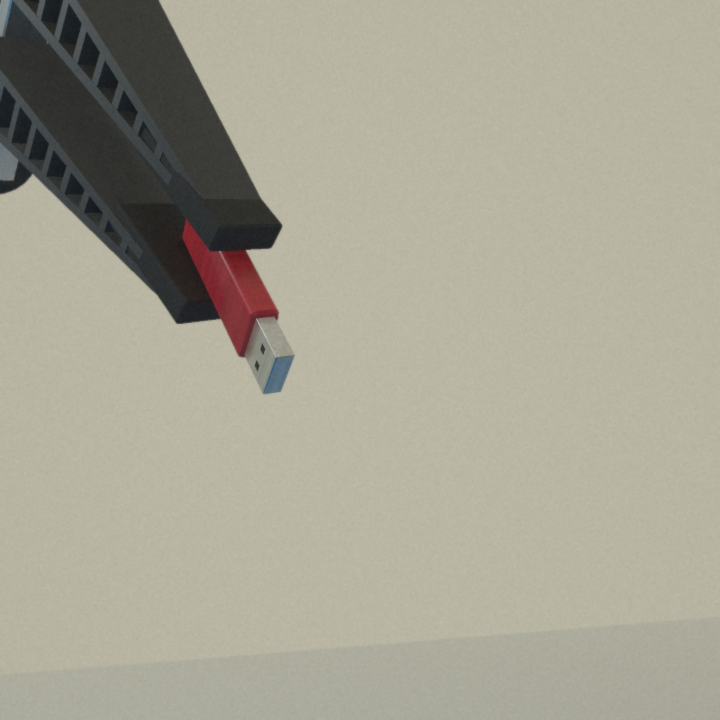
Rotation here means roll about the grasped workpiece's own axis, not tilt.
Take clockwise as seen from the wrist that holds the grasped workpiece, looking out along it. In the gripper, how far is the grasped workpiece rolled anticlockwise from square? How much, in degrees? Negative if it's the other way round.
-10
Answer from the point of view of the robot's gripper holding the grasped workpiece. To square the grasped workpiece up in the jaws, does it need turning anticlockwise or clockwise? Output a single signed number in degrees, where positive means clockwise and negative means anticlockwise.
-10
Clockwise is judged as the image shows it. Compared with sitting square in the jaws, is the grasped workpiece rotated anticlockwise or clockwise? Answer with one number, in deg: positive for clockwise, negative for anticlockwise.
-10
